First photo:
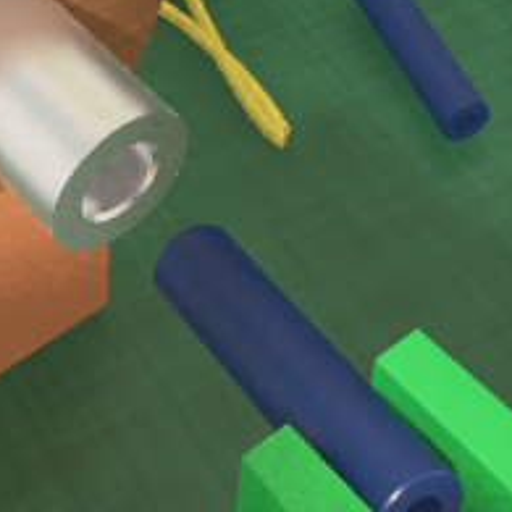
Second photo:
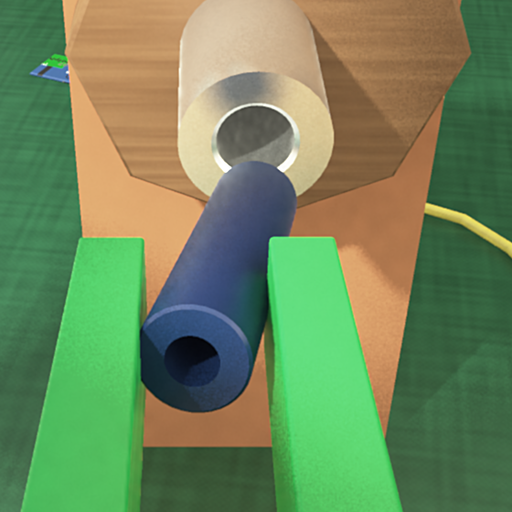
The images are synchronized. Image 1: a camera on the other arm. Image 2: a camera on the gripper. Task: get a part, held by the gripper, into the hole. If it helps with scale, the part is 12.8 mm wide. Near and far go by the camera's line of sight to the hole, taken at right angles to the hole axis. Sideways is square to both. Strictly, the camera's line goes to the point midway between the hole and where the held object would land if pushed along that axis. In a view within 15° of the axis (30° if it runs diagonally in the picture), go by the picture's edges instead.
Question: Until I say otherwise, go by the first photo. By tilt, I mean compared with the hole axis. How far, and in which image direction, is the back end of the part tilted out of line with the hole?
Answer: 2° to the left
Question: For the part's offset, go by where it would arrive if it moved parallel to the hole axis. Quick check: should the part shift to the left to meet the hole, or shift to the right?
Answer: It should shift to the right.
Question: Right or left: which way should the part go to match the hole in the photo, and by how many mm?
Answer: Right, 1 mm
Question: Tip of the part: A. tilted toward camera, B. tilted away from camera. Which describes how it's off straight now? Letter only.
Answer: B
